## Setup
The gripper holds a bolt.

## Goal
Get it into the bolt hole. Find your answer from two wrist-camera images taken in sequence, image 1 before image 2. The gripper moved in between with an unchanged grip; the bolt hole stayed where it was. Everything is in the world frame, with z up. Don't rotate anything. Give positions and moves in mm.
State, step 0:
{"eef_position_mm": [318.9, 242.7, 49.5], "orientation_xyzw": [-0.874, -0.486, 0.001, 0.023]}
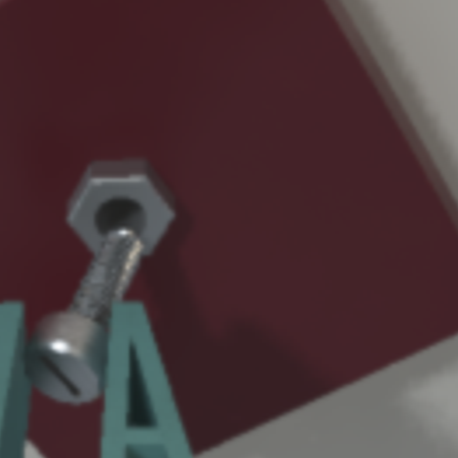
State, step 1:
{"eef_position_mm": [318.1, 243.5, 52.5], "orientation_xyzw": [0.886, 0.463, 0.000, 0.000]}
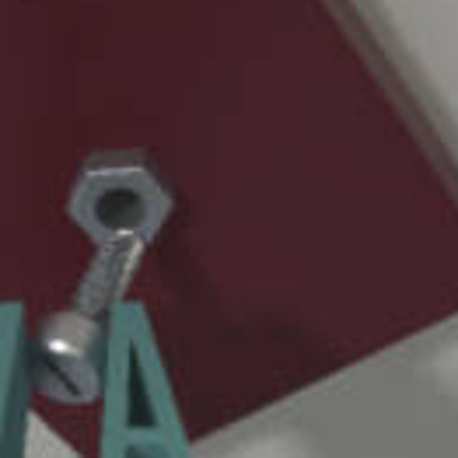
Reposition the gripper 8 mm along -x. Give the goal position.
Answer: [310.1, 243.5, 52.5]
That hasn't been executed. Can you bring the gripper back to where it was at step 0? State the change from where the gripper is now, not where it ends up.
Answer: [0.8, -0.8, -3.0]
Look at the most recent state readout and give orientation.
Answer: [0.886, 0.463, 0.000, 0.000]
